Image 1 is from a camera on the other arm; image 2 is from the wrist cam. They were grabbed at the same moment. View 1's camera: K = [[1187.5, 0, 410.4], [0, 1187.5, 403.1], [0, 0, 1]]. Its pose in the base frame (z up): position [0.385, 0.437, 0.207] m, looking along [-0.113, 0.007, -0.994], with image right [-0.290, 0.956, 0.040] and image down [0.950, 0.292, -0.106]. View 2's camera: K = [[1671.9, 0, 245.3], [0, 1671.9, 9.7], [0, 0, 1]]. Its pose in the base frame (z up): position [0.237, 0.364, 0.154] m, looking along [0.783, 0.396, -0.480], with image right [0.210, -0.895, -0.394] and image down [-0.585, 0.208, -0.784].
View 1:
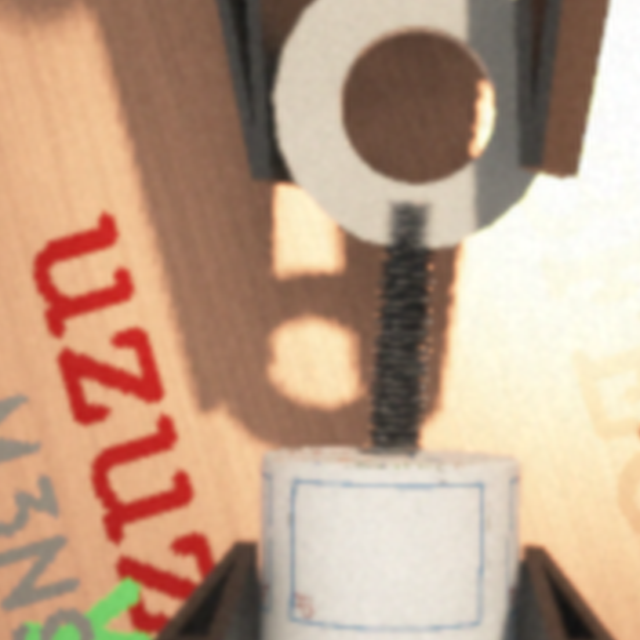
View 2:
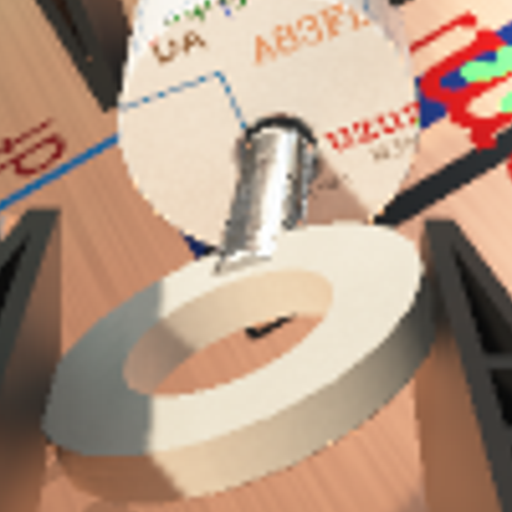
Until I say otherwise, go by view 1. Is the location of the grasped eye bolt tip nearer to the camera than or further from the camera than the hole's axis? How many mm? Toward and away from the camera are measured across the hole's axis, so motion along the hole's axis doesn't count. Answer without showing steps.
0.0 mm
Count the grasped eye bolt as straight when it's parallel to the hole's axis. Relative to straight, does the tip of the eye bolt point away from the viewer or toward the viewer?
away
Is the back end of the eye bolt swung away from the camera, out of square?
No
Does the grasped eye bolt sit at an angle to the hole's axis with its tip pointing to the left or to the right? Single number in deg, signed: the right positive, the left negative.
-3
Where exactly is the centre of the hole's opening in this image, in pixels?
[393, 453]
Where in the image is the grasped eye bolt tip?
[393, 449]
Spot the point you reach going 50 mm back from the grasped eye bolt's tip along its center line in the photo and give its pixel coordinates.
[419, 60]
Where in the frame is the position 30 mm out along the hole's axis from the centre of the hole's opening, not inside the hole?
[397, 226]
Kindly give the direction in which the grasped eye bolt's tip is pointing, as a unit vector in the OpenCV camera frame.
[-0.07, 0.99, 0.15]
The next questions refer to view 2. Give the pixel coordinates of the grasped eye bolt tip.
[279, 157]
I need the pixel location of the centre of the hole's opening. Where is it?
[279, 154]
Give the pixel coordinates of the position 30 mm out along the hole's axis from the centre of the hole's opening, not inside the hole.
[282, 304]
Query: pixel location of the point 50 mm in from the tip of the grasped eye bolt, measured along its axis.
[230, 388]
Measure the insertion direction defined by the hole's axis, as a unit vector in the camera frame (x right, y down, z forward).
[0.01, -0.40, 0.92]
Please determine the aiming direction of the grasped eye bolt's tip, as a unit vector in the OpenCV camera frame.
[0.10, -0.30, 0.95]
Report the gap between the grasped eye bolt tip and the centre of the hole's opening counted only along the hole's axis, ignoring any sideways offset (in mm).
0.6 mm
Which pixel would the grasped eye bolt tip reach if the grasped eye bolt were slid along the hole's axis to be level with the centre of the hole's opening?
[279, 155]
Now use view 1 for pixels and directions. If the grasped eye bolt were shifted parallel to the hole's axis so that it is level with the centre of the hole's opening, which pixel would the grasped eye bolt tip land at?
[393, 453]
